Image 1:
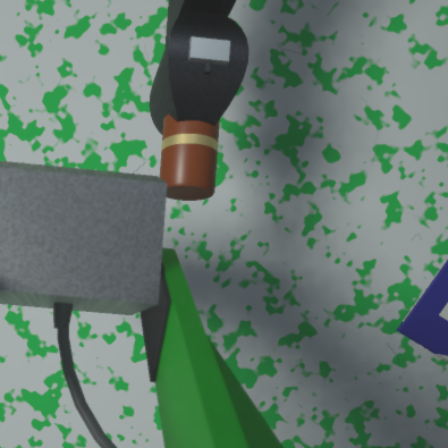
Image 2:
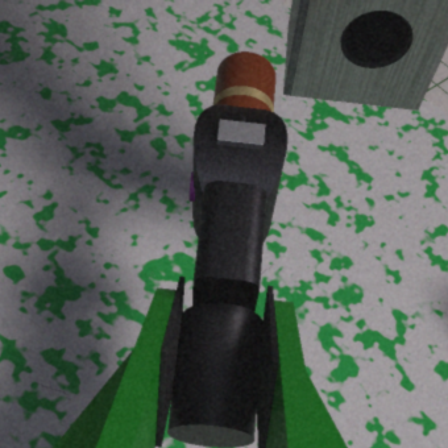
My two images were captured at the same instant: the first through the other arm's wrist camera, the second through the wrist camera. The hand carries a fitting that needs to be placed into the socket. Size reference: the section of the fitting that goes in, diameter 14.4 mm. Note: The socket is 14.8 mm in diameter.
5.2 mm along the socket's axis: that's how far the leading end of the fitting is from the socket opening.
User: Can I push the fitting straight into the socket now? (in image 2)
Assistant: Not yet. Move the fitting 30 mm to the right and 6 mm toward the viewer. Then push it straight in.
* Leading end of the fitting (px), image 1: [186, 193]
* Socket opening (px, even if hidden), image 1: [73, 192]
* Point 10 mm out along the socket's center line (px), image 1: [76, 152]
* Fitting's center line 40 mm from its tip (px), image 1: [197, 45]
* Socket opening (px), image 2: [376, 40]
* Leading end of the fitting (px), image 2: [246, 74]
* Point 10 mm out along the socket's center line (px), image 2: [376, 74]
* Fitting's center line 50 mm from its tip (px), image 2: [228, 255]
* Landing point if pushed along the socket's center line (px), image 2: [248, 57]
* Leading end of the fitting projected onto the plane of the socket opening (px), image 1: [184, 213]
